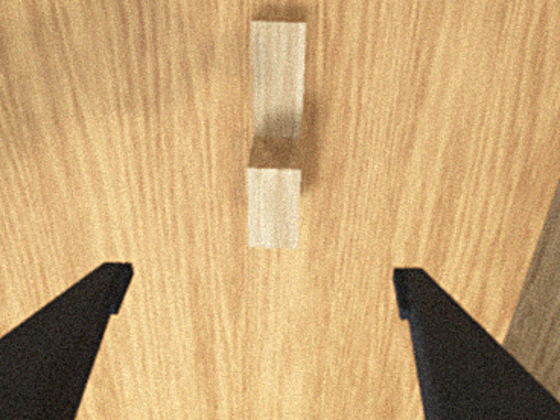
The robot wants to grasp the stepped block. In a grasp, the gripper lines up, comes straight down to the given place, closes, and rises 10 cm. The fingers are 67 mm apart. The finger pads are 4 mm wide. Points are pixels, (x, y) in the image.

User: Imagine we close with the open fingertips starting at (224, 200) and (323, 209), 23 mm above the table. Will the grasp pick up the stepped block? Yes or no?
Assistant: Yes
